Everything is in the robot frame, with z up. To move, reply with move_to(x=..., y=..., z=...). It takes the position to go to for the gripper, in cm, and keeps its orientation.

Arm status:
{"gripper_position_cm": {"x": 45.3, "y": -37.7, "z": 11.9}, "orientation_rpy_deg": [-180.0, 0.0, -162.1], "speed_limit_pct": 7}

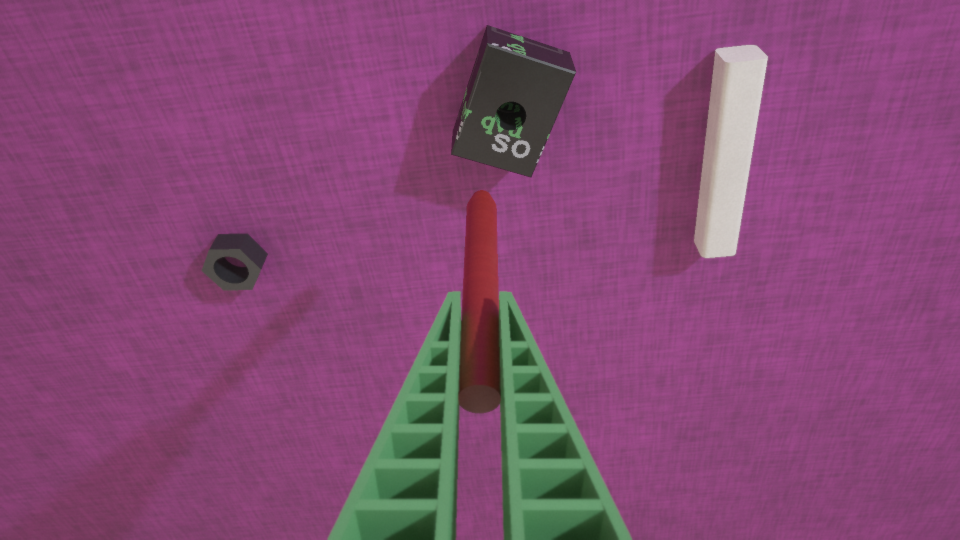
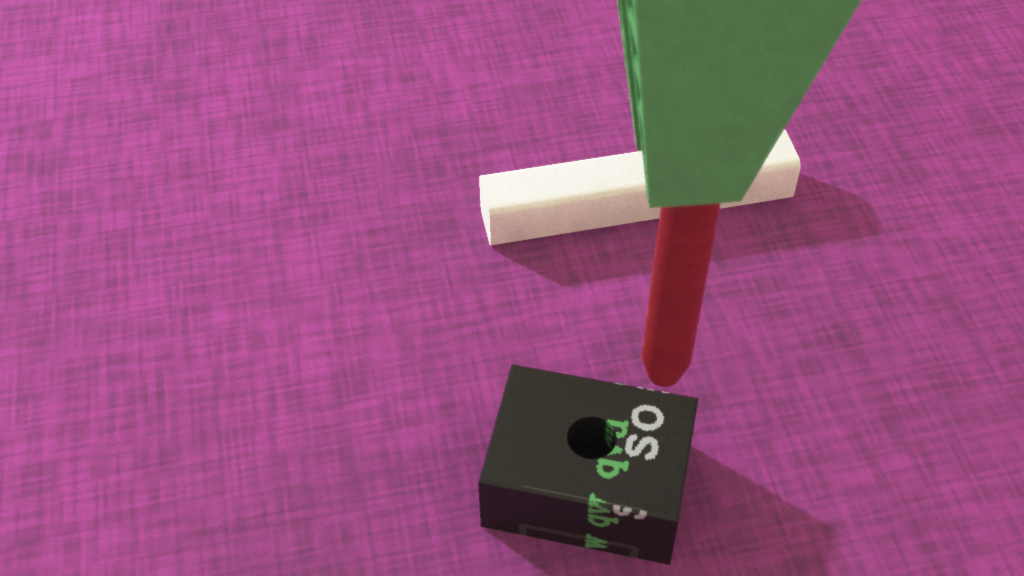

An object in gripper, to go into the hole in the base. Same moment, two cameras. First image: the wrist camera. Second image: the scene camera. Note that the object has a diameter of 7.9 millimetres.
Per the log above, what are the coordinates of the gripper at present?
{"x": 45.3, "y": -37.7, "z": 11.9}
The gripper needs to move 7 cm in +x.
move_to(x=52.3, y=-37.7, z=11.9)
